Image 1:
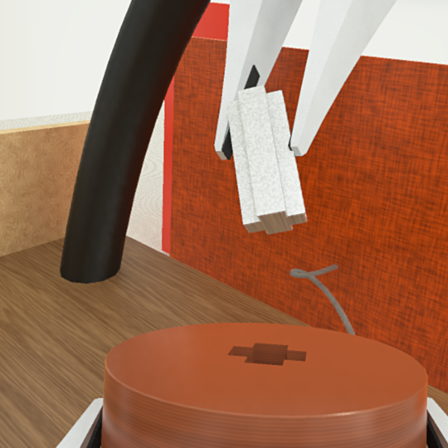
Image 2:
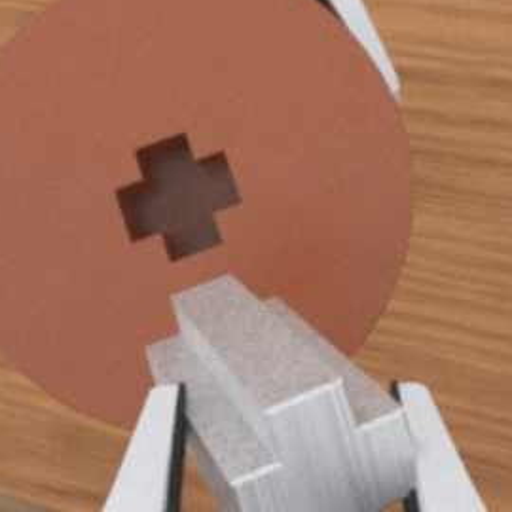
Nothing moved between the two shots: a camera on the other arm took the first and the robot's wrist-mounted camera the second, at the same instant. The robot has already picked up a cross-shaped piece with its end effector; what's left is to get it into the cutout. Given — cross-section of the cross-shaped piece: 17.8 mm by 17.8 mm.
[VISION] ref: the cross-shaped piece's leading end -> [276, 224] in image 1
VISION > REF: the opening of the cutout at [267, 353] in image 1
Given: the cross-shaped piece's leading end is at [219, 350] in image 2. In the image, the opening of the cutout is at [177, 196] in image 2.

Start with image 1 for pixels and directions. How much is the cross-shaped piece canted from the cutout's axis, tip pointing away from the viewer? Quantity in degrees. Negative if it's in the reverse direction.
-20
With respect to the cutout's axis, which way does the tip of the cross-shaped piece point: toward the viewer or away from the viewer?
Toward
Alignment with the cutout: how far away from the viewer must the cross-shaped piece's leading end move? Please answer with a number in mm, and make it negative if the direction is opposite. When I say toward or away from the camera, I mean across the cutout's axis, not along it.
-22.7
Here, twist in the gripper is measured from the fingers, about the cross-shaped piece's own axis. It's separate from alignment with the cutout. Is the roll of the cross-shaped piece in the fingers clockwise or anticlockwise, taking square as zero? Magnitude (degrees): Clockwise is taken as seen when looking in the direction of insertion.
Anticlockwise, 15°
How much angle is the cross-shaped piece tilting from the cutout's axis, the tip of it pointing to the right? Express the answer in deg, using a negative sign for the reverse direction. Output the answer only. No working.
11
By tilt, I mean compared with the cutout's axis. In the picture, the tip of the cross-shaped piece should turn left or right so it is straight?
left
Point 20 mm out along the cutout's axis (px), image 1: [270, 271]
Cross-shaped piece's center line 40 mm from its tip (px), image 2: [325, 479]
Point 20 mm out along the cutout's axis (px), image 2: [163, 188]
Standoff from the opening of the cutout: 31.3 mm
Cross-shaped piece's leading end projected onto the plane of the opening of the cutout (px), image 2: [232, 336]
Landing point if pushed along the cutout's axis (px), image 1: [272, 332]
